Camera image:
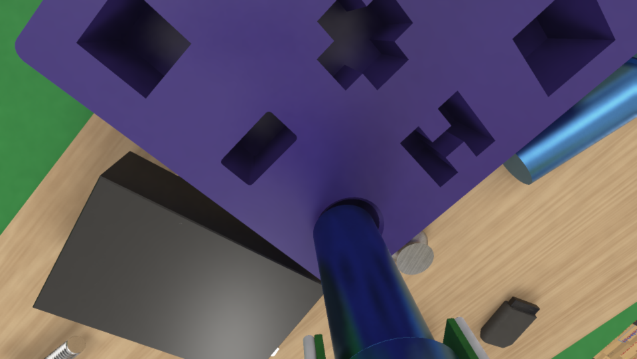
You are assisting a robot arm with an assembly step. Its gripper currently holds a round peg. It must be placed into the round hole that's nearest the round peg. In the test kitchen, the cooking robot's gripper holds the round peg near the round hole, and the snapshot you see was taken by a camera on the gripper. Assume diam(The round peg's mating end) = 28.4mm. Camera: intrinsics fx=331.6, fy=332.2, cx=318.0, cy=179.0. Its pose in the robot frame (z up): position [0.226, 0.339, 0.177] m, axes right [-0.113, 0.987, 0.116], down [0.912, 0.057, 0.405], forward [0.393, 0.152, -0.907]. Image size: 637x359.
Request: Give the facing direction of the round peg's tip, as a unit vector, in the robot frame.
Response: [0.00, 0.00, -1.00]
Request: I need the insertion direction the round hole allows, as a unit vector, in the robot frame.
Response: [0.00, 0.00, -1.00]
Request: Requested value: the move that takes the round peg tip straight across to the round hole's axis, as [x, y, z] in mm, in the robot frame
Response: [-0.4, 3.4, 0.0]
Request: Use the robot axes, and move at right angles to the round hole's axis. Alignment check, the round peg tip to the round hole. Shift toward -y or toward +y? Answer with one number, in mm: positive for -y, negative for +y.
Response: -3.4
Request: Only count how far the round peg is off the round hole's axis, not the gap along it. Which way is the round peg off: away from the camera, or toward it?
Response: toward
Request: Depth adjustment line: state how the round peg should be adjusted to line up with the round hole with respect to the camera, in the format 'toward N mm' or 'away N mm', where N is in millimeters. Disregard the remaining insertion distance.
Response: away 1.1 mm
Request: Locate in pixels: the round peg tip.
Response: (344, 232)
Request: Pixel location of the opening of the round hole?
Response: (350, 228)
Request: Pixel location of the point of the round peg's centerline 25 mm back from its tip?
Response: (356, 268)
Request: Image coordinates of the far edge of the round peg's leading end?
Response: (352, 256)
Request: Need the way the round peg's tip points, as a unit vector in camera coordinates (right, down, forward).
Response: [-0.11, -0.40, 0.91]
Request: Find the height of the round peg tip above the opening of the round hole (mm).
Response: 3.1 mm
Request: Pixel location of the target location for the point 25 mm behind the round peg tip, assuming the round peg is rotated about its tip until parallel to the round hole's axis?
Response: (356, 268)
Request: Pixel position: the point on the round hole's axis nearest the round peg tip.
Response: (351, 232)
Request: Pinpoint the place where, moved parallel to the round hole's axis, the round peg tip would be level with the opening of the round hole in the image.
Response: (342, 228)
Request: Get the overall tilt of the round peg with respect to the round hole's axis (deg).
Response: 0°
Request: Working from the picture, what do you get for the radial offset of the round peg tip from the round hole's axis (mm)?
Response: 3.4 mm
